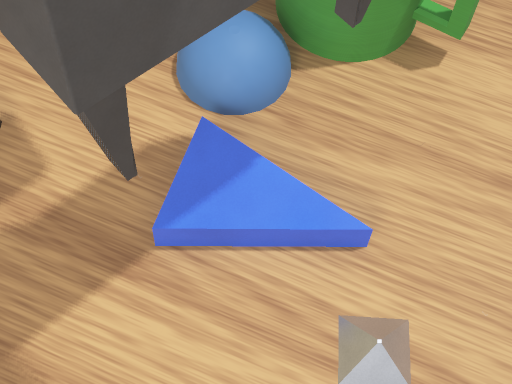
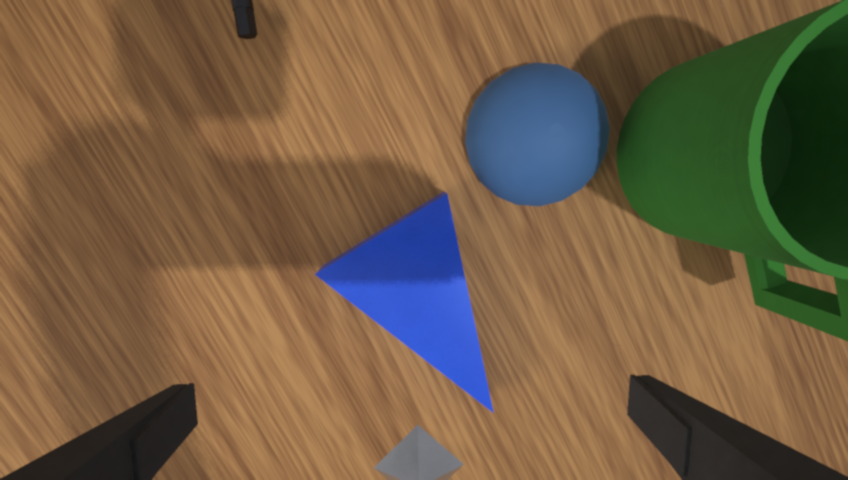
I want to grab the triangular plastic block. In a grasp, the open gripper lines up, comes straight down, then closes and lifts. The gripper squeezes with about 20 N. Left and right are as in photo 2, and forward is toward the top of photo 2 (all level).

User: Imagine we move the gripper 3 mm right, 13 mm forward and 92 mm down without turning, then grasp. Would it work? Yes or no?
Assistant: Yes

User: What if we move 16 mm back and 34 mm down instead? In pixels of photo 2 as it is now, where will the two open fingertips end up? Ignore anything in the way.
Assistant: (251, 392) and (574, 386)

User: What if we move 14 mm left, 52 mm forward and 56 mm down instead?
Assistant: (221, 179) and (523, 176)

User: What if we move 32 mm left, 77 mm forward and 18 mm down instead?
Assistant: (78, 81) and (492, 80)

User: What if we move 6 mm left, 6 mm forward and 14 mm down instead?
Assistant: (197, 354) and (583, 347)
